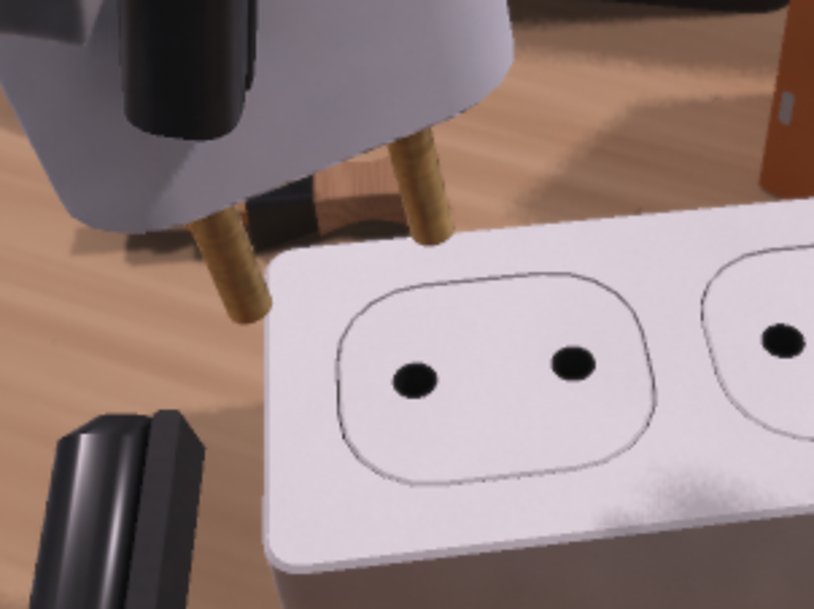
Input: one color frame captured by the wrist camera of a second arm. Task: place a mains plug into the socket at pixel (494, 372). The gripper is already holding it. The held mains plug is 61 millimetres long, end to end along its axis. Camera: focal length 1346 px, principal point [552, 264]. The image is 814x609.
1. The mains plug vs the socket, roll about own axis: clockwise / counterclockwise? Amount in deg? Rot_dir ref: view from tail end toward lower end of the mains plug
Counterclockwise, 18°
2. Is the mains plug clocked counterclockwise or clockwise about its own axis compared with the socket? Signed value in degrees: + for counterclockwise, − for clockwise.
18
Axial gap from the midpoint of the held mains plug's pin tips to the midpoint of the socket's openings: 30.7 mm
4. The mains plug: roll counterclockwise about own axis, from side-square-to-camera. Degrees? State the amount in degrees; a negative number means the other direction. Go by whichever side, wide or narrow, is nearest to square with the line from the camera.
7
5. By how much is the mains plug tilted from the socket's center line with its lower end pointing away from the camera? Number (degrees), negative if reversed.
-5
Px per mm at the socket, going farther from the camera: 6.7
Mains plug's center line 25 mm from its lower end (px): [275, 63]
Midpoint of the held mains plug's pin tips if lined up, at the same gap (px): [486, 190]
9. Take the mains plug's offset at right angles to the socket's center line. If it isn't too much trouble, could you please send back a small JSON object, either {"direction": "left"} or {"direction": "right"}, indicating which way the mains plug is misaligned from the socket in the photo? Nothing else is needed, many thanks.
{"direction": "left"}
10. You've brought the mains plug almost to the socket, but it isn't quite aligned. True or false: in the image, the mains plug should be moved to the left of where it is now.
False
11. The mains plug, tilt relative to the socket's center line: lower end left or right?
Right
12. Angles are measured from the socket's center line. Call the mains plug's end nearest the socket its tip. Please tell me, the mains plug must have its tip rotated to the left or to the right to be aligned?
To the left.
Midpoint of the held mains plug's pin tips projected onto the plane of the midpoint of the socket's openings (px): [374, 450]
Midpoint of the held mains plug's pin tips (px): [344, 272]
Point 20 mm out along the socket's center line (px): [489, 260]
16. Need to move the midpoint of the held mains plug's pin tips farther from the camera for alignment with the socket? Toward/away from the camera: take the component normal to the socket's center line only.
Yes
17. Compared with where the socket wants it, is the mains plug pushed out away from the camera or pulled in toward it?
Pulled in
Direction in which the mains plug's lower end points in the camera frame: [0.12, 0.70, 0.70]
